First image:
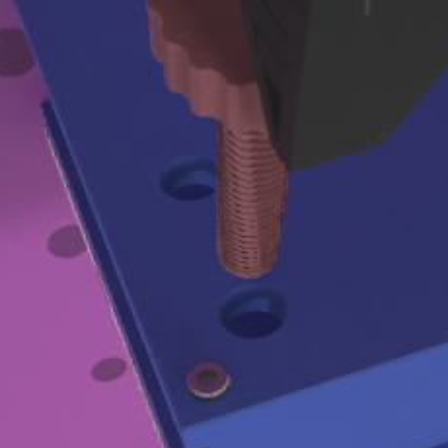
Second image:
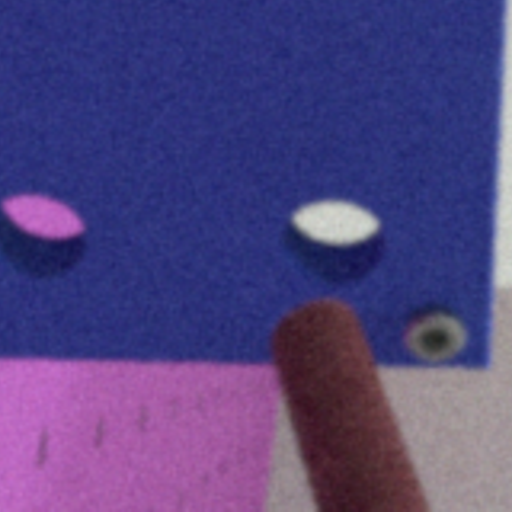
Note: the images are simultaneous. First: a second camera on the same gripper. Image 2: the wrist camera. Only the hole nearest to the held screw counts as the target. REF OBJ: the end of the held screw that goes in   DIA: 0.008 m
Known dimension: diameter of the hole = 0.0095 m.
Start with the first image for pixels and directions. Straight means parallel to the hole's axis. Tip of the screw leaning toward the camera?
No
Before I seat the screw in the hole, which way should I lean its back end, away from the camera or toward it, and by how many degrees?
Away from the camera, by 19 degrees.
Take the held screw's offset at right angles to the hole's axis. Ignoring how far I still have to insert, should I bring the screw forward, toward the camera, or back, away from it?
I should bring it forward.
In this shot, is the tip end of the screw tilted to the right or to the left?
It's tilted to the left.
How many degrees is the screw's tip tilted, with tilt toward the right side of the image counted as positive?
-4°
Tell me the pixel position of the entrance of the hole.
[252, 311]
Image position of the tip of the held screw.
[247, 250]
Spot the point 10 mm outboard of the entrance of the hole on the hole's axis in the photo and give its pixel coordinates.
[249, 261]
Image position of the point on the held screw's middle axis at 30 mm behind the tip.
[257, 124]
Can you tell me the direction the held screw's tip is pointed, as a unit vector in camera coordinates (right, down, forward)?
[-0.06, 0.20, 0.98]
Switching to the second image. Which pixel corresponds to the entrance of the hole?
[333, 244]
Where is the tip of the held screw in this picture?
[313, 332]
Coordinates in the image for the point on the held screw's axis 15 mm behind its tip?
[362, 480]
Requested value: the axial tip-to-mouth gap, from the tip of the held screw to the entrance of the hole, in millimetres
11.0 mm
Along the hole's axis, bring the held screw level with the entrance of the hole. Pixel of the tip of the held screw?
[323, 243]
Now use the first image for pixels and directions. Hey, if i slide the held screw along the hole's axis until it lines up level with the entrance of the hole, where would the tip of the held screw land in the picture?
[251, 305]
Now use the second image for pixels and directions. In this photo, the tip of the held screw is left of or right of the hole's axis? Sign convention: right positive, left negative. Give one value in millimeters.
-0.9
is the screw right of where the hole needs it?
no
